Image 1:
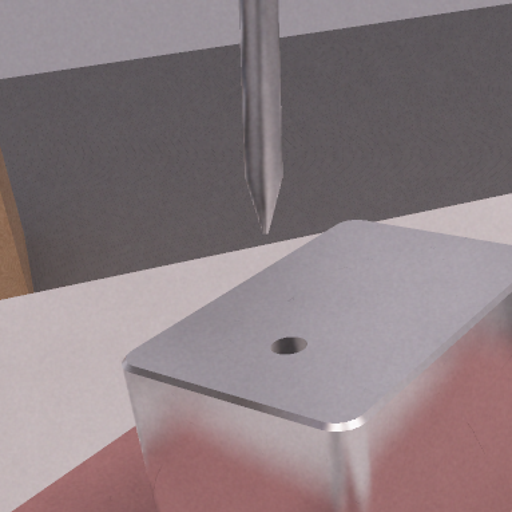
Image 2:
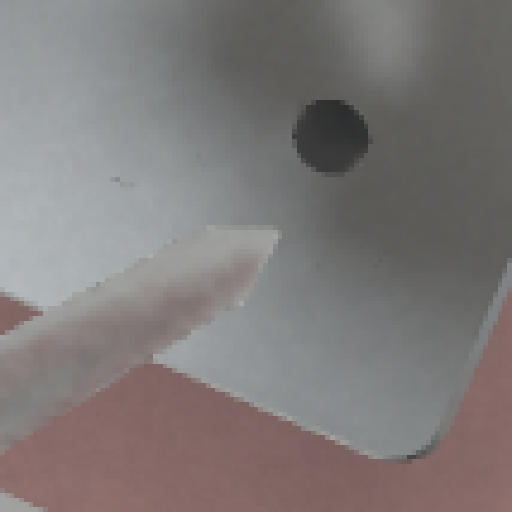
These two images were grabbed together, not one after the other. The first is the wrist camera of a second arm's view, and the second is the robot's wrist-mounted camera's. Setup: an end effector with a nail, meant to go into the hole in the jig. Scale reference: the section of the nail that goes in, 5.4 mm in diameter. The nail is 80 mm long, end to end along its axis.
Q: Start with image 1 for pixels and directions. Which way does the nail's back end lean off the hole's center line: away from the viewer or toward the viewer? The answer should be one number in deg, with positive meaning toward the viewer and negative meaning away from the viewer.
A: -11.6

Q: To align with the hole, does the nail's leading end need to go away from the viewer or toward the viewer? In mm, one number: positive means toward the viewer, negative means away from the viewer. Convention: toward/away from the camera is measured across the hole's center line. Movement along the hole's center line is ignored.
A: 0.2

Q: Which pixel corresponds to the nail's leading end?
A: (265, 233)

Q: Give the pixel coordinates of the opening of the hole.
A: (288, 345)

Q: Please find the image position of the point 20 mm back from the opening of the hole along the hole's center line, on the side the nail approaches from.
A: (271, 223)

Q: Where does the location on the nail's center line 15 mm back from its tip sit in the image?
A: (262, 126)

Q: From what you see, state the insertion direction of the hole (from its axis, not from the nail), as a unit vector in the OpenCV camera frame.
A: [0.07, 0.87, 0.50]

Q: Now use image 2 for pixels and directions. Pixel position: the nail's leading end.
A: (273, 233)

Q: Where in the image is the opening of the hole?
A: (331, 137)

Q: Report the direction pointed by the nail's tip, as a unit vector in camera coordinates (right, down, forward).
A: [0.45, -0.24, 0.86]

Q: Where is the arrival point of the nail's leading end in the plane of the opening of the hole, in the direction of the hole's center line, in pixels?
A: (333, 152)

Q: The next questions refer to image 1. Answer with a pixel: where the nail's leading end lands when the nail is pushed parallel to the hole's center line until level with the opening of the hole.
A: (281, 346)
